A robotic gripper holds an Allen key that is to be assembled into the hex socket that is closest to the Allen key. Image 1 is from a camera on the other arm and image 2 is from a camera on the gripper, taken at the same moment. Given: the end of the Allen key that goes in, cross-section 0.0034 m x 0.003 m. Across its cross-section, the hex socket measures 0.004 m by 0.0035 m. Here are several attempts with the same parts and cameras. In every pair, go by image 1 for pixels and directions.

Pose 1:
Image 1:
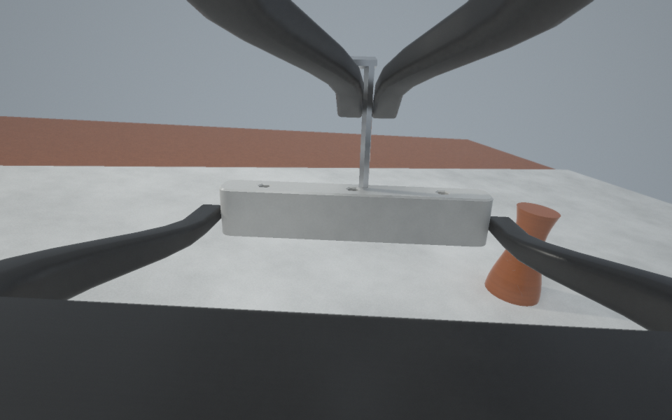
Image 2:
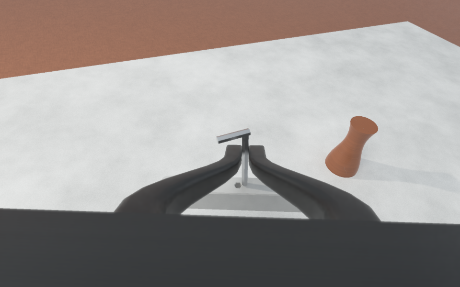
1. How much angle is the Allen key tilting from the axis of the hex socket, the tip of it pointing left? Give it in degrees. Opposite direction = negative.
0.0

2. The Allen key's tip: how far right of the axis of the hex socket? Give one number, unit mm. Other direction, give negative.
3.4

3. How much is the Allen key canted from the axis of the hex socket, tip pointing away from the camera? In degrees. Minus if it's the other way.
0.0
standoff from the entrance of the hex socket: 0.8 mm

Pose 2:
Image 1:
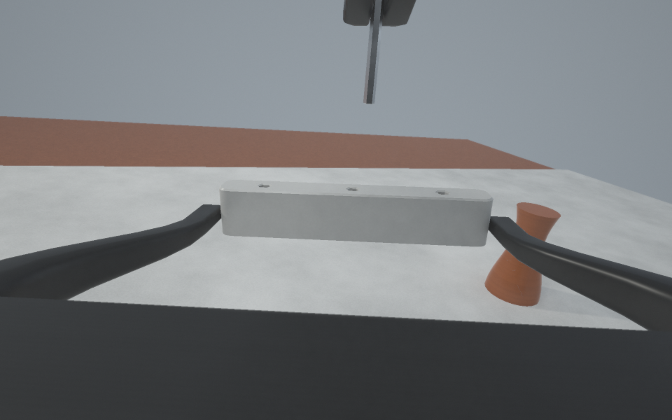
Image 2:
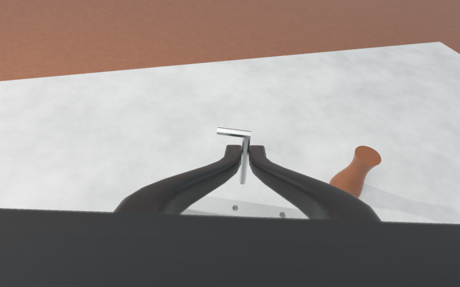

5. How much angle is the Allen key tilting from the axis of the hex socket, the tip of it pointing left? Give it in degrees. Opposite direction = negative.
2.4

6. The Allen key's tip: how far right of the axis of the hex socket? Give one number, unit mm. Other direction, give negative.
3.7

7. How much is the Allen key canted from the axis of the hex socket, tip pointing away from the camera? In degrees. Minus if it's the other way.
2.0
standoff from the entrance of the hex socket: 27.0 mm

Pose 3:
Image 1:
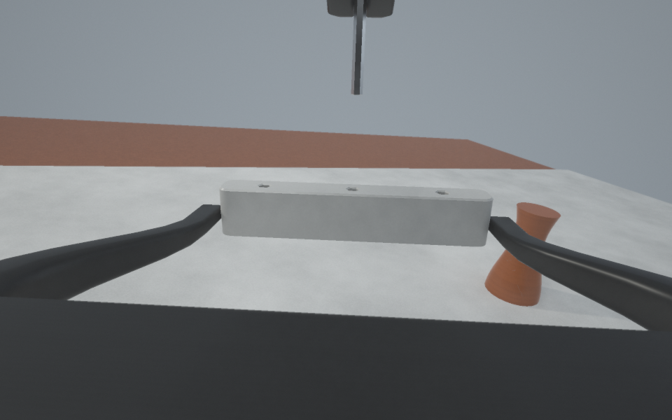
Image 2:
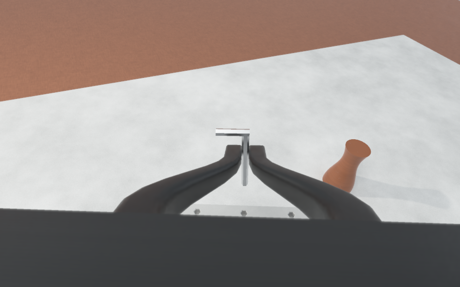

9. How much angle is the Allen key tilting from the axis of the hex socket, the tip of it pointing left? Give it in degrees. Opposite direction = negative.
0.0

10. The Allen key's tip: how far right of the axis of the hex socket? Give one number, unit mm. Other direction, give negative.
0.0

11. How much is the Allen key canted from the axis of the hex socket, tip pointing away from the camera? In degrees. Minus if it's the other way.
0.0
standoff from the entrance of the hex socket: 29.5 mm
